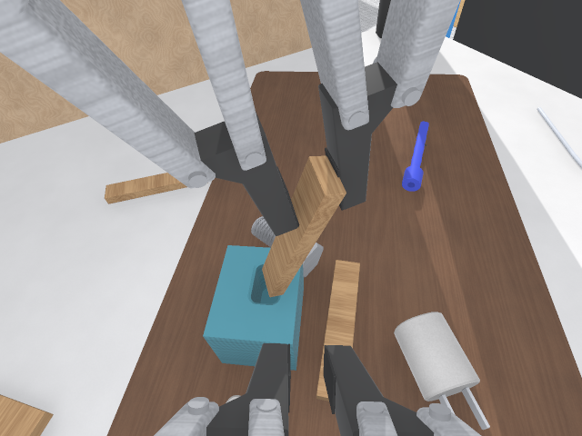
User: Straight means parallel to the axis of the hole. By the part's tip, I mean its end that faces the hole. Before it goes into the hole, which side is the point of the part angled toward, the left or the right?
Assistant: It's angled toward the left.
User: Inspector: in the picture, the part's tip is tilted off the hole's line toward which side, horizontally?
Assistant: Left
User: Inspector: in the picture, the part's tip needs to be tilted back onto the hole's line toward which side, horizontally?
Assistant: Right
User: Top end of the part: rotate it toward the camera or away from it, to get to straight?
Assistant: Away
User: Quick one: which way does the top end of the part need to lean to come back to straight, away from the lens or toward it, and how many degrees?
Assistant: Away from the lens, 8°
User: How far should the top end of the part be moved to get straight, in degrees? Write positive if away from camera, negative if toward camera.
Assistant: +8°
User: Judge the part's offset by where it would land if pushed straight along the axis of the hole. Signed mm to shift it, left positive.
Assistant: 3.1 mm
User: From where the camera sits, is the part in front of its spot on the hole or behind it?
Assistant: in front
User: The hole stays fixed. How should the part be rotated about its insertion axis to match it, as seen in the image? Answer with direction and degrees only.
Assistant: clockwise 24 degrees
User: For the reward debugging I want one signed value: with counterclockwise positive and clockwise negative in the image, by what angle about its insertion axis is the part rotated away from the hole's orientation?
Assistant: 24°
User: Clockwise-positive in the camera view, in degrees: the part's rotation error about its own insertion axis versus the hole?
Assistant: -24°
